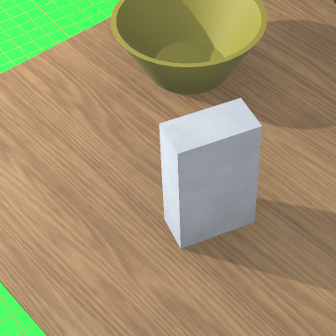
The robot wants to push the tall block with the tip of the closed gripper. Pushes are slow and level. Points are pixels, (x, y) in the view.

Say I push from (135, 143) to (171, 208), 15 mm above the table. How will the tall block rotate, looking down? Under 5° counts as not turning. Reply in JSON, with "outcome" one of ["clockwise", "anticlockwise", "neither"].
{"outcome": "anticlockwise"}
